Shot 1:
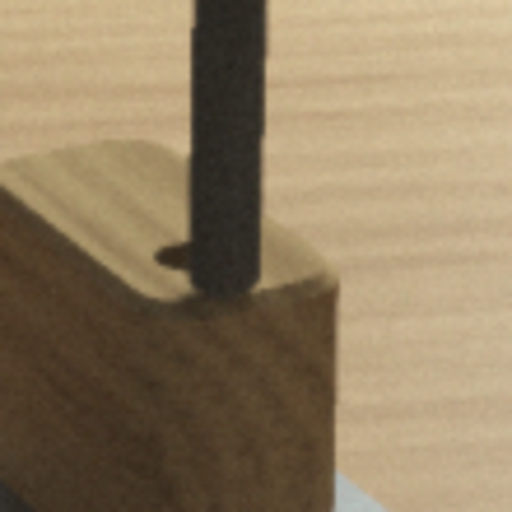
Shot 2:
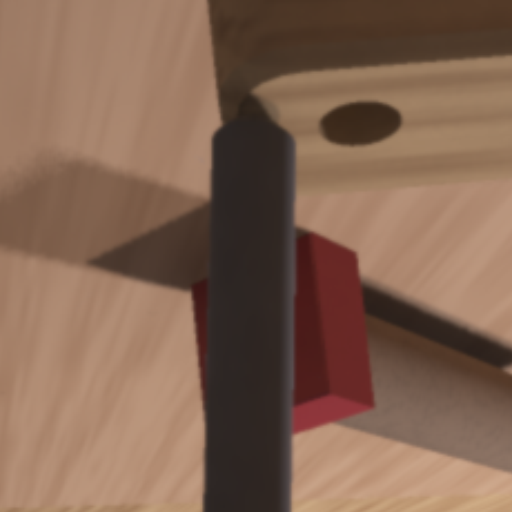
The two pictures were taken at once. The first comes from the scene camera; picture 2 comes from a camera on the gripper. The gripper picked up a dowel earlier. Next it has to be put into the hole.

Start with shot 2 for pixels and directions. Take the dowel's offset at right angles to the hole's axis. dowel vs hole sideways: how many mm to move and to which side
10.0 mm, right
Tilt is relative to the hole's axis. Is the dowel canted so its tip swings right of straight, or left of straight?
Right
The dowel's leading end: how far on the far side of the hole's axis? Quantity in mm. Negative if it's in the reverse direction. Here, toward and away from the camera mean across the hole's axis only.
-1.6
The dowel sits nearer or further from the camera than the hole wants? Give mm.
Nearer, 1.6 mm.
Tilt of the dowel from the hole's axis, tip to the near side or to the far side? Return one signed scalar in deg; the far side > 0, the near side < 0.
+3.0
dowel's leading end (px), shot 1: (223, 287)
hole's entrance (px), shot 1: (190, 257)
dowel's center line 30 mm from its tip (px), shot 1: (229, 40)
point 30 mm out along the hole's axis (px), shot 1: (191, 0)
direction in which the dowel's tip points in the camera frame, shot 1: [-0.05, 0.87, 0.48]
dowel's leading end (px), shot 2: (254, 131)
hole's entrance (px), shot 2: (360, 124)
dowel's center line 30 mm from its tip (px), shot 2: (248, 438)
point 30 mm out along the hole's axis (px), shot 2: (396, 429)
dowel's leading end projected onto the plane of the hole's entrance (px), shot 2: (253, 126)
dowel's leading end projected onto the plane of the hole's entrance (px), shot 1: (223, 291)
